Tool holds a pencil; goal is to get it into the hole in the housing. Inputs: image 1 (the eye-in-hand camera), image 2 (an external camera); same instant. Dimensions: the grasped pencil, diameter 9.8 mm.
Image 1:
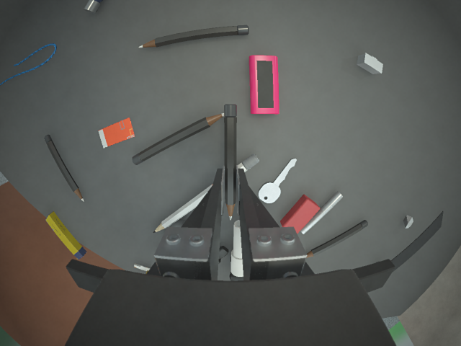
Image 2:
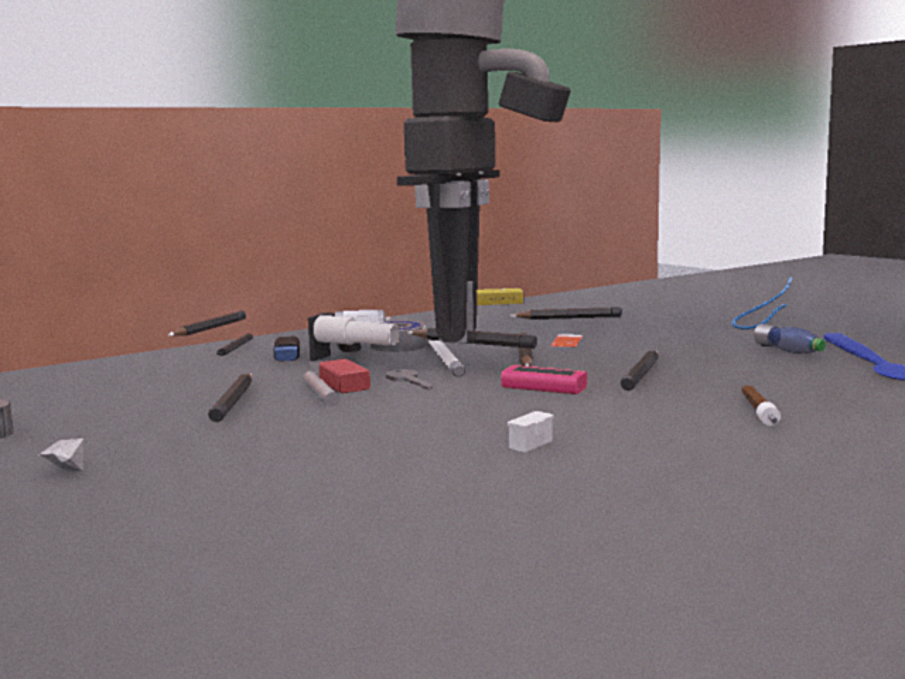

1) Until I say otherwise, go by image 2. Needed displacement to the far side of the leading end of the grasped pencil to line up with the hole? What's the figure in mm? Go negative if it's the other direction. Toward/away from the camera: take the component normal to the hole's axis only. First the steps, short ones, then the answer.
Image 2: leading end at [407, 332], hole at [394, 335]
Image 1: leading end at [230, 219], hole at [242, 223]
Let g be the gap along the axis, d the offset away from image 2's camera, and s the offset downward in image 2
s ≈ -2.7 mm
In image 2 it looks 9.5 mm out along the axis: 0.85 g + 0.52 d = 9.5
In image 1 it looks -11.1 mm across the axis (right is positive): -0.99 d + 0.15 s = -11.1
Solving: g = 4.6 mm, d = 10.8 mm
Answer: -10.8
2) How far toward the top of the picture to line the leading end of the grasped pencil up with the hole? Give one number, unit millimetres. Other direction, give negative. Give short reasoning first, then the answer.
Leading end at [407, 332], hole at [394, 335]
Gap along the axis ≈ 4.6 mm
Pushed straight in, it lands at [402, 331]
Its miss has a component of 3.7 px toward the top of the picture
Scale that way ≈ 1.36 px/mm
Offset = 3.7 / 1.36 = 2.7 mm
Answer: -2.7
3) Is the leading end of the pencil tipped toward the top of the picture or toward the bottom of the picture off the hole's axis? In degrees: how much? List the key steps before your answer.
Leading end at [407, 332]
50 mm back along its center line: [468, 336]
If it were straight, that would be at [467, 337]
The difference has a component of 0.4 px toward the top of the picture
At about 1.4 px/mm, that's 0.4 / 1.4 = 0.3 mm
Its back end leans asin(0.3 / 50) = 0° that way
Answer: 0°
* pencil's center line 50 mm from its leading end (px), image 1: [230, 168]
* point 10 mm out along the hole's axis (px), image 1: [242, 214]
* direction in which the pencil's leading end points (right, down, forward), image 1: [0.00, 0.94, 0.33]
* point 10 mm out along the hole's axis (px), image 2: [406, 336]
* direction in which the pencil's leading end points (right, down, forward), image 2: [-0.88, -0.06, 0.46]
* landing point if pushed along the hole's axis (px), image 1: [230, 223]
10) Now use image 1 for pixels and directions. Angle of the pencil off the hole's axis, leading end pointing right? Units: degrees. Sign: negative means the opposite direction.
1
